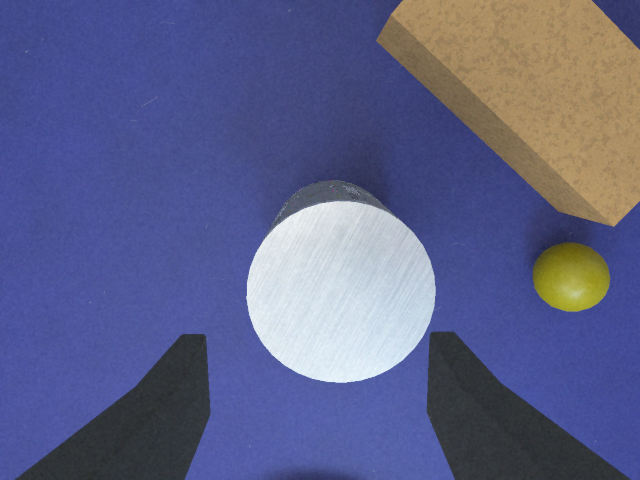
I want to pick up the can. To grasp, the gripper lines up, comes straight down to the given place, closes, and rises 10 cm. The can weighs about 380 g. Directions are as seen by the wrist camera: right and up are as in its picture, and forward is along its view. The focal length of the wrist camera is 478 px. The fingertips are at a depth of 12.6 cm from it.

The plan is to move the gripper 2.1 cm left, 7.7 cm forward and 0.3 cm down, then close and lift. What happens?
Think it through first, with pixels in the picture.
Open fingertips: [202, 331] and [338, 330]
Their height above the table: 9.7 cm
Way in: a finger hits the can at [357, 315].
Answer: A finger hits the can on the way in.

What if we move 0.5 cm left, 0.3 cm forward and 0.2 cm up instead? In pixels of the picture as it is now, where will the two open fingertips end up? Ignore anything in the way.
[193, 366] and [407, 363]

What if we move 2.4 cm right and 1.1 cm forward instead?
[301, 365] and [503, 363]

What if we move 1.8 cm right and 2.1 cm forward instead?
[283, 355] and [471, 353]
